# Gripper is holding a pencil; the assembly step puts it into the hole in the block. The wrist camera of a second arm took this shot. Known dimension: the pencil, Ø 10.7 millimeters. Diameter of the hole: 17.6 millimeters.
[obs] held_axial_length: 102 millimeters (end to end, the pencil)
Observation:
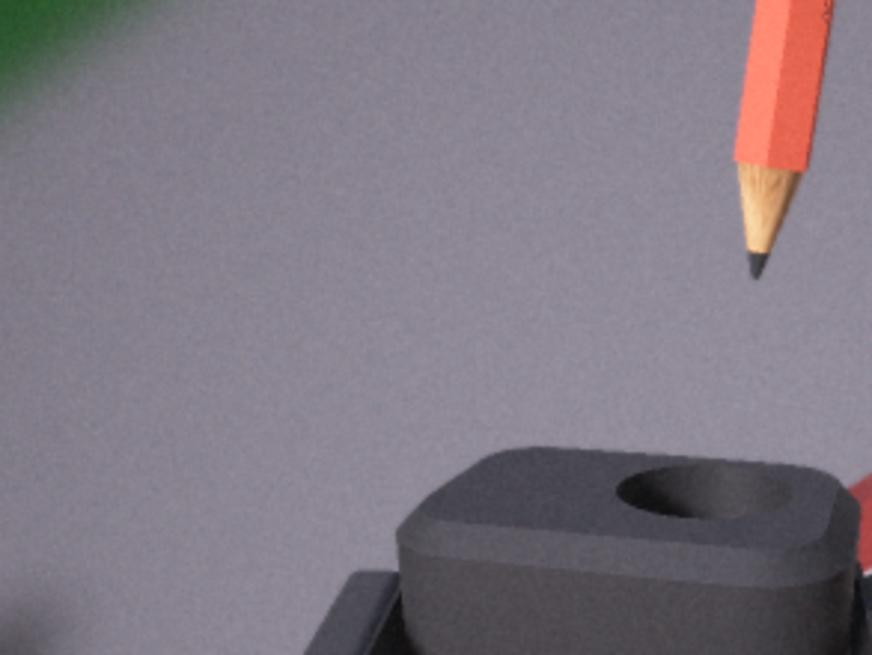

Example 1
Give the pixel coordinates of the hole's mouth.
x=704, y=489
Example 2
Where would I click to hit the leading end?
x=755, y=278
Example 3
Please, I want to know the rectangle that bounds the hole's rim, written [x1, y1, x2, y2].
[616, 465, 793, 518]
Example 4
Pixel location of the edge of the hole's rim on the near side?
x=701, y=518
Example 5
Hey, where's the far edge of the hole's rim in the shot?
x=707, y=465
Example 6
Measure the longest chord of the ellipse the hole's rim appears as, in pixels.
177
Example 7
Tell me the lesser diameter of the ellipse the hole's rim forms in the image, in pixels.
54
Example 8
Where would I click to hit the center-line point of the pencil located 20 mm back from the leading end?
x=776, y=134
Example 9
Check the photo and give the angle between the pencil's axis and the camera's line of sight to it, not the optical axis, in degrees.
78
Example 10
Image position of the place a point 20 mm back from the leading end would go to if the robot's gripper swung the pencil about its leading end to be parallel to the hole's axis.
x=759, y=132
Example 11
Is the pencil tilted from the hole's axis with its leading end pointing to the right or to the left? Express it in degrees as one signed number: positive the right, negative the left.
-6
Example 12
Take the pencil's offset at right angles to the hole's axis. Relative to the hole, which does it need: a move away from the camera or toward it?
toward
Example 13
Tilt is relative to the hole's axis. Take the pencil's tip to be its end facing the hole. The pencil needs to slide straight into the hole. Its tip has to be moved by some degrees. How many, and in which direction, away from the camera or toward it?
7 degrees, toward the camera.
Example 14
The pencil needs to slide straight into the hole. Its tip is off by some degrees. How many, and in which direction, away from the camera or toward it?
7 degrees, away from the camera.
